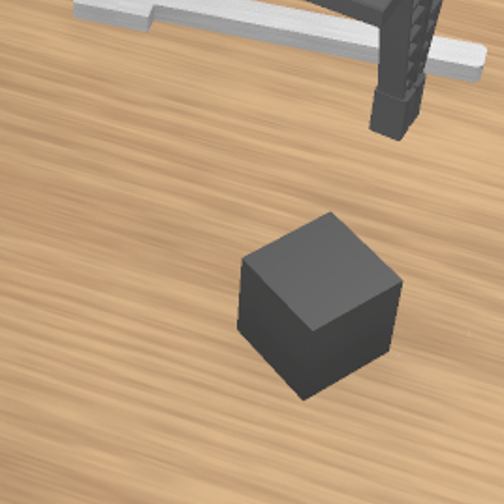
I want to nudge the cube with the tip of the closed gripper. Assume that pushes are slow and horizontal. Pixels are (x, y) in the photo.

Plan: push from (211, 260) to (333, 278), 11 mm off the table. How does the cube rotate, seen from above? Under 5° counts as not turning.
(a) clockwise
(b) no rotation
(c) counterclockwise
a
